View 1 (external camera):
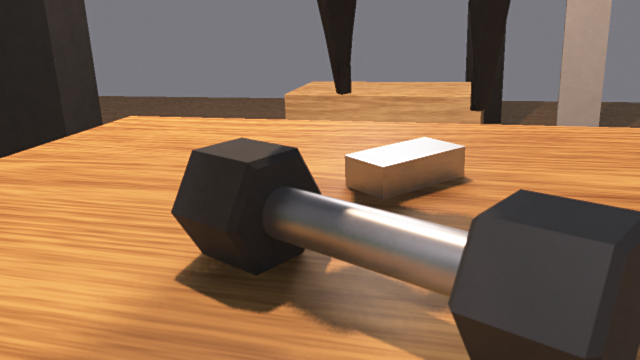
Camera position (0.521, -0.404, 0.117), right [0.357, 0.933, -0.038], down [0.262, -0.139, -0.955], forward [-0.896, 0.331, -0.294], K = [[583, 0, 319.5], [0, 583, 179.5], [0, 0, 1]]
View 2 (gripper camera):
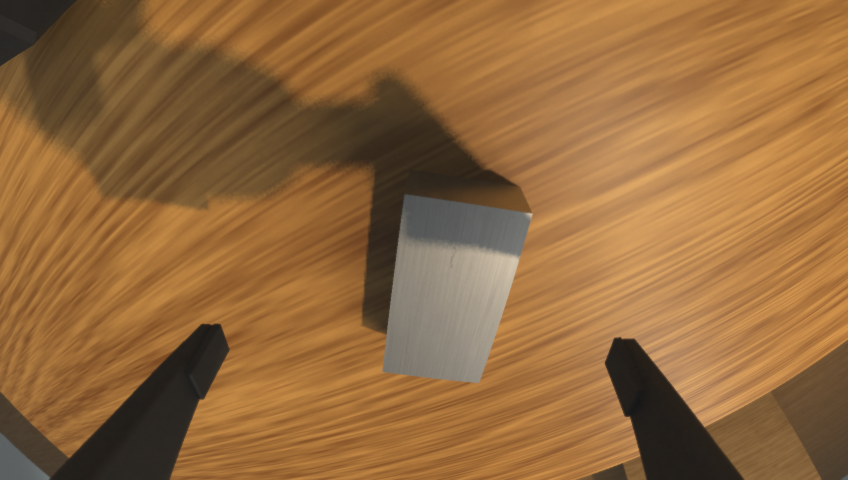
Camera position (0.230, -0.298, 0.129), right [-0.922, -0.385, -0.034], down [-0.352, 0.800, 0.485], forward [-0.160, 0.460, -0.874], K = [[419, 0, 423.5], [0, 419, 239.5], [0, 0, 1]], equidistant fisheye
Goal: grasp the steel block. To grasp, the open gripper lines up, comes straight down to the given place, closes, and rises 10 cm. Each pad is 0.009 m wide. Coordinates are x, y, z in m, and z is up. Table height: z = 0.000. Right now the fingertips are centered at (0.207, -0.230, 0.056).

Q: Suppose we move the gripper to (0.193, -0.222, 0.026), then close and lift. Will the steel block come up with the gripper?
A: No.

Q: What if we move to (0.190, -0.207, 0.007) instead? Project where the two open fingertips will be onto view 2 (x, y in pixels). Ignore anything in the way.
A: (309, 306) and (566, 313)
